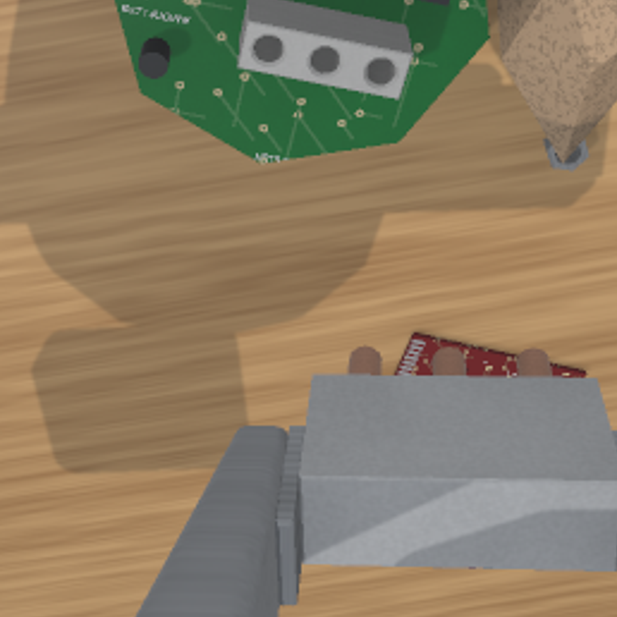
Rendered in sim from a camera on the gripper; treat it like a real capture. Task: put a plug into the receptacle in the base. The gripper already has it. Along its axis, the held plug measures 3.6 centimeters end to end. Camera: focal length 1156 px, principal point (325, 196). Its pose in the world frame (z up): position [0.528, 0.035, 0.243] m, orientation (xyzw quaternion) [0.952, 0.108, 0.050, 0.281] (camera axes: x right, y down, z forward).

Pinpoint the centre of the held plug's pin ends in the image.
(448, 361)
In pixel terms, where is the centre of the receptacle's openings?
(325, 61)
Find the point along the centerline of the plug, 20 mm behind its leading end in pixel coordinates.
(454, 444)
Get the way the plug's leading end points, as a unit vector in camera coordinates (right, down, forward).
[0.06, -0.40, 0.91]
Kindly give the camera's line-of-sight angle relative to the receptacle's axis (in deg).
27
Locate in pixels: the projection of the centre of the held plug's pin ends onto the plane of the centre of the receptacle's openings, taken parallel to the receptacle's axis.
(395, 75)
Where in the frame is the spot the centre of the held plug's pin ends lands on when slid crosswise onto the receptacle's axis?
(347, 345)
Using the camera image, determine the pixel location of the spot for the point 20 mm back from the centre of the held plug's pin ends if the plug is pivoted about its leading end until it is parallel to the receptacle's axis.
(468, 463)
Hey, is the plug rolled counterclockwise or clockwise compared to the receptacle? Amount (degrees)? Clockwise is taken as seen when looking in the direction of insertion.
15° counterclockwise
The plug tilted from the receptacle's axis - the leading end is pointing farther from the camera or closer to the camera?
Farther
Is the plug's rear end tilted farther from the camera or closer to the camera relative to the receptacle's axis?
Closer
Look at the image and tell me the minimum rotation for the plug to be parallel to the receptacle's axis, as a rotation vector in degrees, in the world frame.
[8, 8, 0]
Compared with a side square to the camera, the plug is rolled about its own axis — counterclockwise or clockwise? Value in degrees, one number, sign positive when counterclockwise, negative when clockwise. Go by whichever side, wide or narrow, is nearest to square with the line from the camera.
-4
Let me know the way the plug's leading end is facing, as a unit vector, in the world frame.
[0.13, -0.13, -0.98]
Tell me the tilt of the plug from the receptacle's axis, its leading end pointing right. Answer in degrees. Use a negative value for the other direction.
+4
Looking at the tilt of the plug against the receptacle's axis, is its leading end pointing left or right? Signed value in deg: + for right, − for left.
+4
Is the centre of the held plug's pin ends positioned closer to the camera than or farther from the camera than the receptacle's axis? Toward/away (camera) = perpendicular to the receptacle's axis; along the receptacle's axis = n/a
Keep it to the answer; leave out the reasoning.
Farther
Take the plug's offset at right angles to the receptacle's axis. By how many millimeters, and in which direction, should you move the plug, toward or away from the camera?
5 mm toward the camera
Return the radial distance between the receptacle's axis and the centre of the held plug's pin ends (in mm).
15
